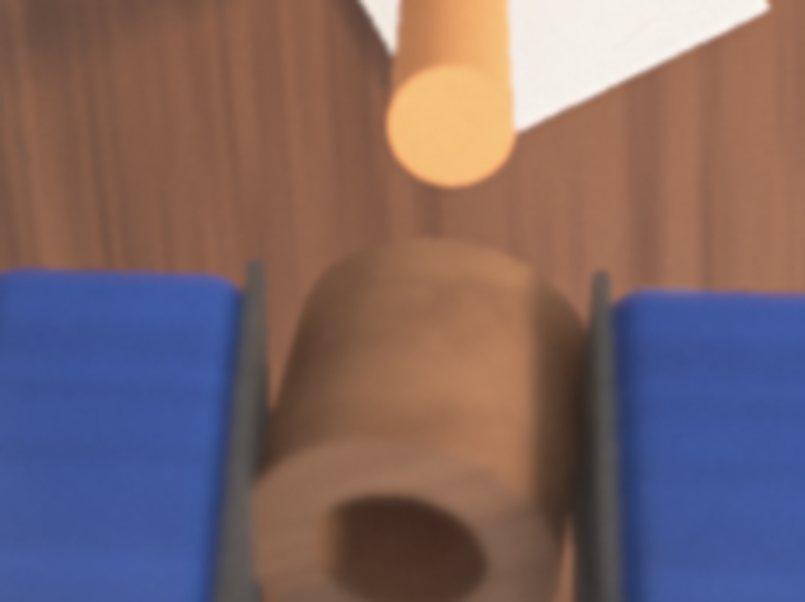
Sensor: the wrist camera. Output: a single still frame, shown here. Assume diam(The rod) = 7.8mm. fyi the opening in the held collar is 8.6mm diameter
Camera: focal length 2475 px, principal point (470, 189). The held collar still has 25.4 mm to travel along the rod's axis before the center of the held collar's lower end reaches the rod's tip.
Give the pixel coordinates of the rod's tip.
(451, 126)
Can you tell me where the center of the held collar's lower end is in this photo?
(446, 346)
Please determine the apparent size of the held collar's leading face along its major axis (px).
296 px
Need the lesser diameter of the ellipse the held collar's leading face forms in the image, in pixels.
209 px
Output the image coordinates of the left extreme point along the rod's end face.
(388, 125)
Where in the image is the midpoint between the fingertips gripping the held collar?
(425, 378)
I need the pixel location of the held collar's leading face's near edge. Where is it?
(440, 235)
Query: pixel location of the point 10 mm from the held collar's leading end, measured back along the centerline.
(414, 487)
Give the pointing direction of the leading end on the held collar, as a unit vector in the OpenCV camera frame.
[0.15, -0.65, 0.75]
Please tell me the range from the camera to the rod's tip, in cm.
15.2 cm
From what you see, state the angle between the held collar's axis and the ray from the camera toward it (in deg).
45°
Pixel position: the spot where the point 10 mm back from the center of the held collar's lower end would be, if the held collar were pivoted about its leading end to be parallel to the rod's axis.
(444, 436)
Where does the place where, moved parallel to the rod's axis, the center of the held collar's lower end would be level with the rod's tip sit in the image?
(449, 166)
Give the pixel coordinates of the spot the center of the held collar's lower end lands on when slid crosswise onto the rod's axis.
(449, 299)
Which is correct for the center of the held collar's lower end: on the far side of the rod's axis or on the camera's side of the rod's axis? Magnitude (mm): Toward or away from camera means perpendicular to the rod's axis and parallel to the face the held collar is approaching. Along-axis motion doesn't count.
far side, 2.7 mm
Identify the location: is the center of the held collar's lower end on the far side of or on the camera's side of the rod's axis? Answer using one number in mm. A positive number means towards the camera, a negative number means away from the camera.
-2.7
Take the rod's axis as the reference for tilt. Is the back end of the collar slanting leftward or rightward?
It slants leftward.
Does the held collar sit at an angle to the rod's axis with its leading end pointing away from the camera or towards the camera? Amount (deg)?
towards, 19°
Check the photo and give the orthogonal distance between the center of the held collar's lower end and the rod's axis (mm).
2.7 mm
